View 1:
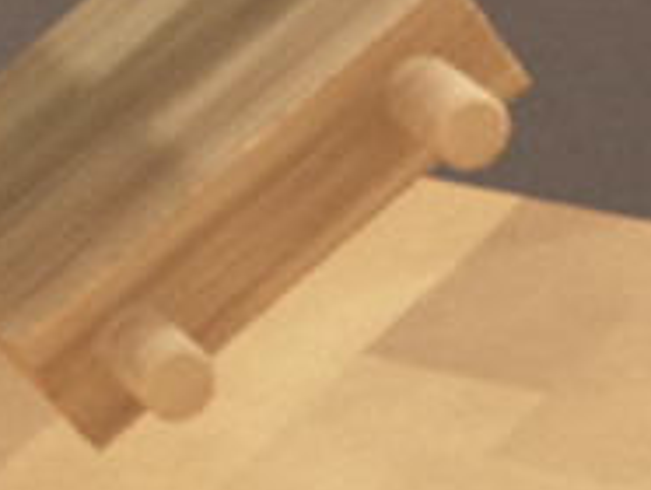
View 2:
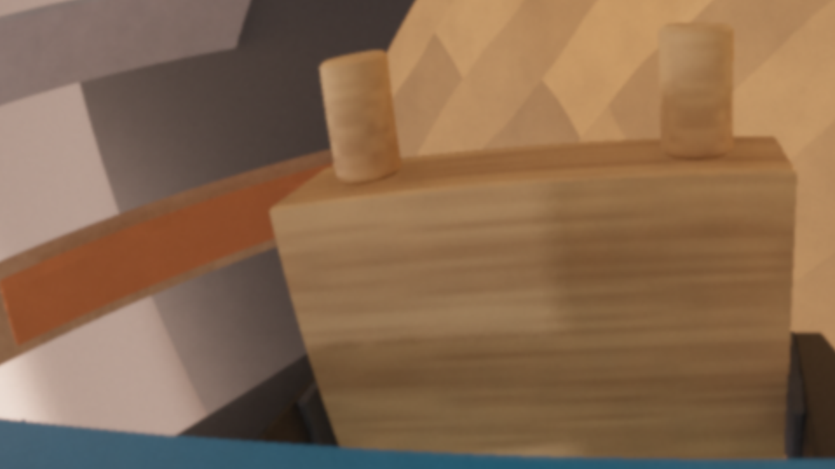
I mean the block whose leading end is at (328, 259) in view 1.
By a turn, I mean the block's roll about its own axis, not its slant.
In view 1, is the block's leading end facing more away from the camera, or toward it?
toward
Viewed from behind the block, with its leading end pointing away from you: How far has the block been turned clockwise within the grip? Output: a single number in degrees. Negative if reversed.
5
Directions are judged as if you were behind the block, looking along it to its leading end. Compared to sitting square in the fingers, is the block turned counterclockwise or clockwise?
clockwise
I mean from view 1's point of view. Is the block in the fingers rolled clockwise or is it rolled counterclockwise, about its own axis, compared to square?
counterclockwise
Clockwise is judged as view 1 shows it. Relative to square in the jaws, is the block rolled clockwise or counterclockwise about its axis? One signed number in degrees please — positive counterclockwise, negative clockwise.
5
